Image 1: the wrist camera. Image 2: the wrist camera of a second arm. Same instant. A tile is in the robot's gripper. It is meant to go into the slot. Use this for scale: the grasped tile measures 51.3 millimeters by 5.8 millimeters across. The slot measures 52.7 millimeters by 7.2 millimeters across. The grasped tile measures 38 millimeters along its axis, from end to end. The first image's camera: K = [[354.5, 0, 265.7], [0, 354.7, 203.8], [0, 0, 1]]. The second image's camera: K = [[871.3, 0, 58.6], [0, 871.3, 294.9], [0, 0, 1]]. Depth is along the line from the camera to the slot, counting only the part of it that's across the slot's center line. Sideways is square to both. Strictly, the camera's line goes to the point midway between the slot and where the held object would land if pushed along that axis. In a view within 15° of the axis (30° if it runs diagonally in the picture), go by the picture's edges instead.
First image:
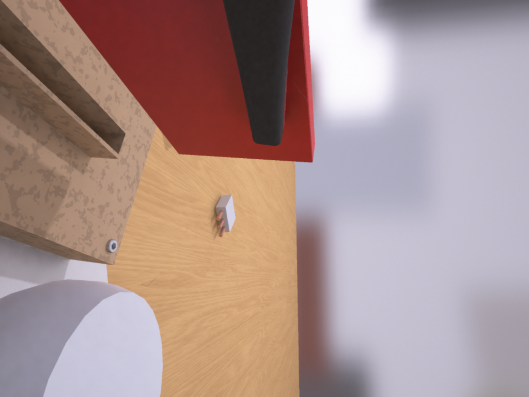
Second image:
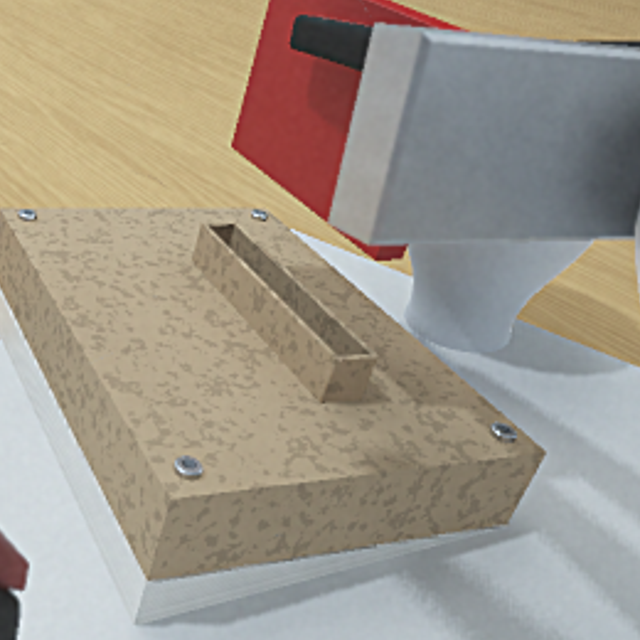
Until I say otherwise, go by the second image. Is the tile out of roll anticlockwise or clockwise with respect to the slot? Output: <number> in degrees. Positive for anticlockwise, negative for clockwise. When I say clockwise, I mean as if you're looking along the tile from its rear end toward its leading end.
1
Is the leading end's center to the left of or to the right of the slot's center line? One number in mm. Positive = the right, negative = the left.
-0.1
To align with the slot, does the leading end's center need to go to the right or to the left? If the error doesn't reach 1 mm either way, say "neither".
neither
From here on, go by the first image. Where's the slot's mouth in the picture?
(62, 83)
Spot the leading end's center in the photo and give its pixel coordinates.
(136, 85)
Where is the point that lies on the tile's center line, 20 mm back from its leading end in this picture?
(223, 87)
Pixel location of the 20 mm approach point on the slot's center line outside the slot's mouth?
(140, 85)
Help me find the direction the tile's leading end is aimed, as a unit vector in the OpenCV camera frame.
[-0.98, -0.09, 0.20]
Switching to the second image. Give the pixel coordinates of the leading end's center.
(306, 197)
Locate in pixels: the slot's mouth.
(279, 282)
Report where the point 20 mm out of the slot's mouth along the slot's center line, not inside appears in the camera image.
(308, 192)
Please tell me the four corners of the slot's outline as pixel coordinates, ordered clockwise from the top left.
(207, 224), (234, 224), (370, 353), (337, 356)
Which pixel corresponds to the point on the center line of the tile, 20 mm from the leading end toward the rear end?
(337, 97)
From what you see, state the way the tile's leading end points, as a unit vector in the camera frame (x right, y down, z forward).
[-0.15, 0.86, 0.49]
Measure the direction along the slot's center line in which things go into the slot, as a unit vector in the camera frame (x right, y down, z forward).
[-0.15, 0.86, 0.49]
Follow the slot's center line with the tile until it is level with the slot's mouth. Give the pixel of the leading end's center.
(279, 281)
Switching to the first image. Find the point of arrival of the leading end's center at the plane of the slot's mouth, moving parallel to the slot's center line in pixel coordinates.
(62, 84)
